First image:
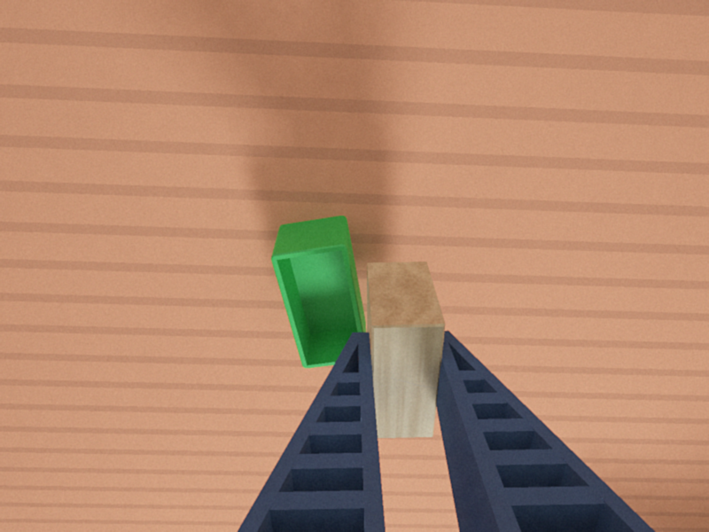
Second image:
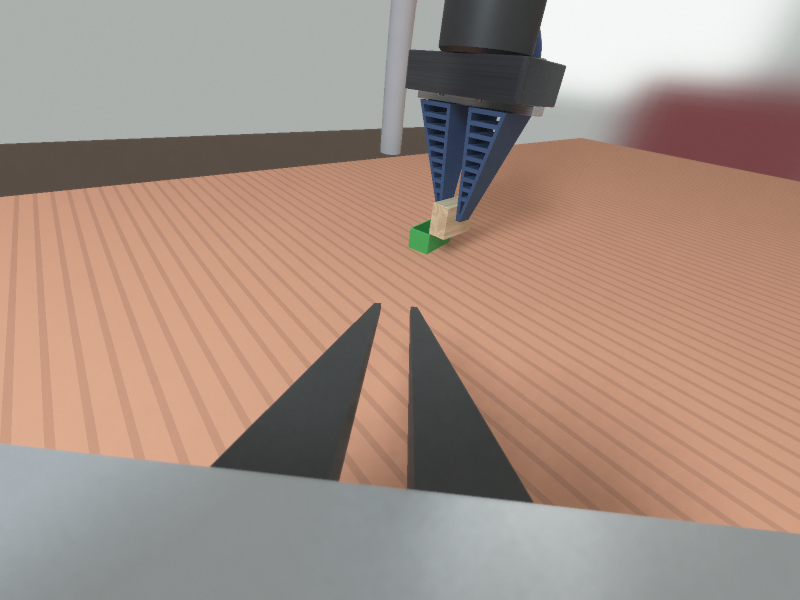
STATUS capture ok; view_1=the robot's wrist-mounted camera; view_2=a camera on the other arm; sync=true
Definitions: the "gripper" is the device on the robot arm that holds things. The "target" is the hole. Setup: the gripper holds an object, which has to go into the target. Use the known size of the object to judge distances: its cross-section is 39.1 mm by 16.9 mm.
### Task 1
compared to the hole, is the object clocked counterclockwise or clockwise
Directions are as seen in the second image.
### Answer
clockwise

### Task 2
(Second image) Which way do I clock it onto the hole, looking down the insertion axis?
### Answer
Counterclockwise
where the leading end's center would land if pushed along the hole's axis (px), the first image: [394, 314]
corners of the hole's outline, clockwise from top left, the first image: [276, 259], [341, 250], [363, 358], [306, 365]
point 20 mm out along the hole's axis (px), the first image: [319, 357]
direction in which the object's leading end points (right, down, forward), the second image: [-0.08, 0.83, 0.54]
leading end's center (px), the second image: [449, 232]
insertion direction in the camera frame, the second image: [-0.08, 0.83, 0.54]
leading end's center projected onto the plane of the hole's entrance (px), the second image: [449, 233]
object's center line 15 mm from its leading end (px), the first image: [399, 349]
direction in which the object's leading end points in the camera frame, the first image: [-0.01, -0.53, 0.85]
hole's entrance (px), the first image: [322, 312]
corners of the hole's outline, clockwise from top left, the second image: [412, 228], [435, 217], [451, 222], [428, 234]

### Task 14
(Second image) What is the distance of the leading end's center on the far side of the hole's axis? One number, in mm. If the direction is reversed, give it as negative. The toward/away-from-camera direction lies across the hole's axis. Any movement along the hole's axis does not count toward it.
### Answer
-13.9
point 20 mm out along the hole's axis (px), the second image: [435, 205]
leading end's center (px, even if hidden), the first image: [394, 316]
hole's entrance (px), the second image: [432, 225]
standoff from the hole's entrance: 1.3 mm
